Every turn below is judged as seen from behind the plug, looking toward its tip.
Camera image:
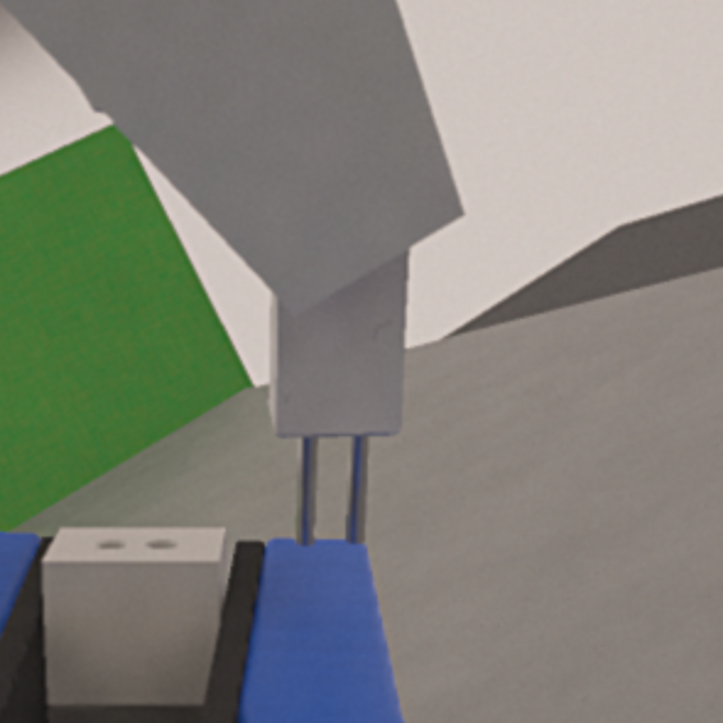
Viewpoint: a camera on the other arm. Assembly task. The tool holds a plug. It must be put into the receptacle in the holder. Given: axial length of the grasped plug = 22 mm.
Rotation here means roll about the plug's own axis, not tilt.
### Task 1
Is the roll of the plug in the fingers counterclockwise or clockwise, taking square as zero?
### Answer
counterclockwise
